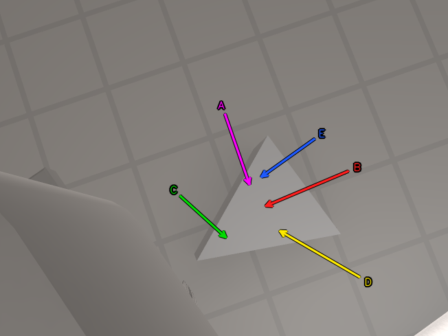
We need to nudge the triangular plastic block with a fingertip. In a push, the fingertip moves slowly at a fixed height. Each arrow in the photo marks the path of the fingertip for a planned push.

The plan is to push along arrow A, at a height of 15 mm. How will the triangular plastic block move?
It slides, and turns clockwise by about 15° (seen from above).
